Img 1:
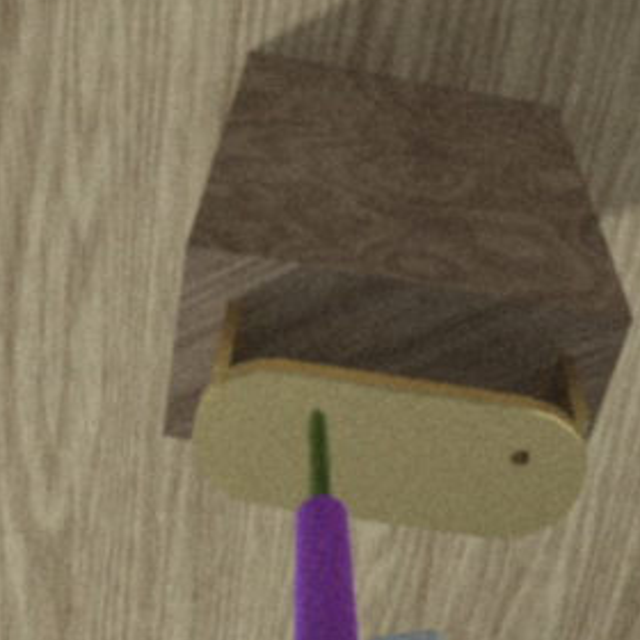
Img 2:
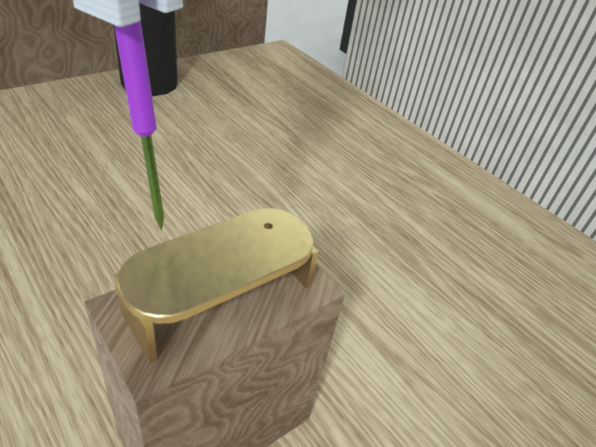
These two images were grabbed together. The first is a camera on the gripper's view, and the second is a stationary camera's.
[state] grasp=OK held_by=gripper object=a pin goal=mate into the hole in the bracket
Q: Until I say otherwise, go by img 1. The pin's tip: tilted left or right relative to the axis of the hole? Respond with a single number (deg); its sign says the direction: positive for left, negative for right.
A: 5.3
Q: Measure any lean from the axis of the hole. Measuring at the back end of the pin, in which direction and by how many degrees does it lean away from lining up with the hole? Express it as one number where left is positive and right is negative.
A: -5.3°
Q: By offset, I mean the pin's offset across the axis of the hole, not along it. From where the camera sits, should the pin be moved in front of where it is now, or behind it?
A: behind
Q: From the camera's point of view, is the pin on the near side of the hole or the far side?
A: The near side.
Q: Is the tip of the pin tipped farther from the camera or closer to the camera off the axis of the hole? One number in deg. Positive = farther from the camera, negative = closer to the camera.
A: 14.7
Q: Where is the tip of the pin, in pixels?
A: [317, 409]
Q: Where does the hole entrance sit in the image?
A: [519, 457]
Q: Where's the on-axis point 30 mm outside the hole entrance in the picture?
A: [538, 572]
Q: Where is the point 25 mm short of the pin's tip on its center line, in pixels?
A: [319, 472]
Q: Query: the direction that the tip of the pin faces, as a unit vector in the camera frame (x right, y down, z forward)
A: [-0.08, -0.23, 0.97]
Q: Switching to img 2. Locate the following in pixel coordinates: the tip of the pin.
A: [161, 229]
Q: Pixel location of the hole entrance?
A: [268, 226]
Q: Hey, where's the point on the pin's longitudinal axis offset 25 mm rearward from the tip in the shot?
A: [151, 169]
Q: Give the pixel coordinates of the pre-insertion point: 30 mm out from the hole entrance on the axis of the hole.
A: [274, 169]
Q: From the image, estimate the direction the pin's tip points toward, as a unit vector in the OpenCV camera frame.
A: [0.01, 0.88, 0.47]
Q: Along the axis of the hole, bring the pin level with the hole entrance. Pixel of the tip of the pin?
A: [162, 244]
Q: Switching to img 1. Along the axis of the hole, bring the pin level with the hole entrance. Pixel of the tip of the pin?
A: [319, 382]
